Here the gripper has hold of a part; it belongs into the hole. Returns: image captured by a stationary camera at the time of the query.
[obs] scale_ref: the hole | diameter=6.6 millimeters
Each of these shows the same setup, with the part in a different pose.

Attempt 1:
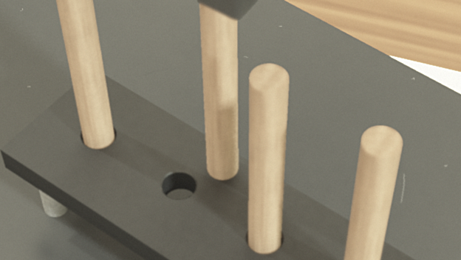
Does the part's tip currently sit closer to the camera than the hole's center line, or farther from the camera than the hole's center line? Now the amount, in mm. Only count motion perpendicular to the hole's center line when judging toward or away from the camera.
4 mm farther
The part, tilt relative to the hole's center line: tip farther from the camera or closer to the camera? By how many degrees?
0°
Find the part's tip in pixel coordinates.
(222, 167)

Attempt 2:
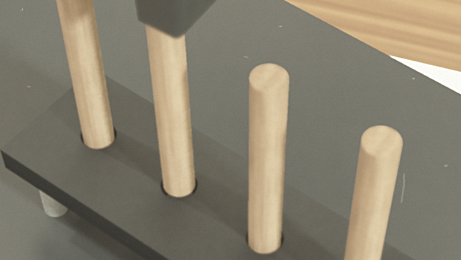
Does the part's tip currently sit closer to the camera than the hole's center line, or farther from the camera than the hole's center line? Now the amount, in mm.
0 mm
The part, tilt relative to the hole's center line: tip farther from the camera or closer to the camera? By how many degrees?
0°
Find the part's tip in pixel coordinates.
(179, 184)

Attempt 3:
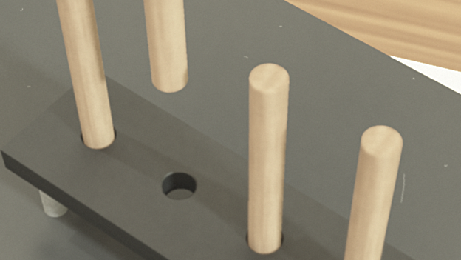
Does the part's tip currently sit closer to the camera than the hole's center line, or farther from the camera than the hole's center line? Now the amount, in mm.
0 mm
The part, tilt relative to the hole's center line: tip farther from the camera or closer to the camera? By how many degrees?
0°
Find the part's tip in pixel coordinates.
(170, 78)
